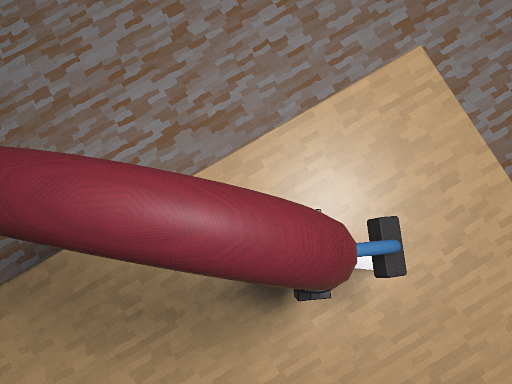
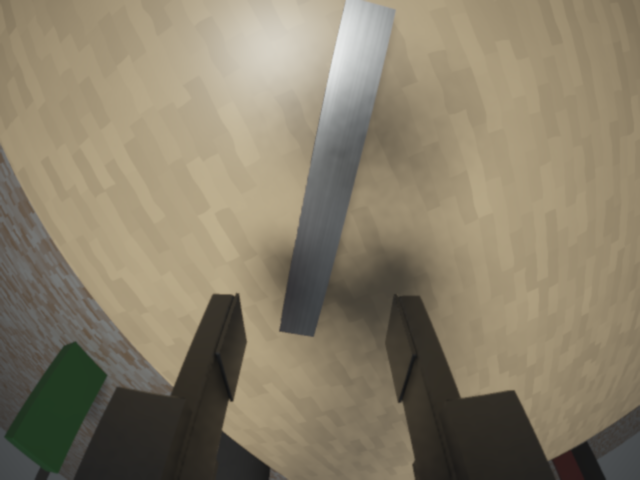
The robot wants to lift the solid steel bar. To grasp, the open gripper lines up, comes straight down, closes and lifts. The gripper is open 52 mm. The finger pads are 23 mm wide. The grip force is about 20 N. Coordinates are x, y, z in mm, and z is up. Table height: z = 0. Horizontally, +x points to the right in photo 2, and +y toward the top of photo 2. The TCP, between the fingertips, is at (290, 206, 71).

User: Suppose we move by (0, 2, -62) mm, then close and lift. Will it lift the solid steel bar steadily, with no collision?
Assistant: Yes

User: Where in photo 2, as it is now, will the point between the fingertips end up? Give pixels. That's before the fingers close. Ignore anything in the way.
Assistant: (317, 237)

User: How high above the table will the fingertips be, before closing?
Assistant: 9 mm
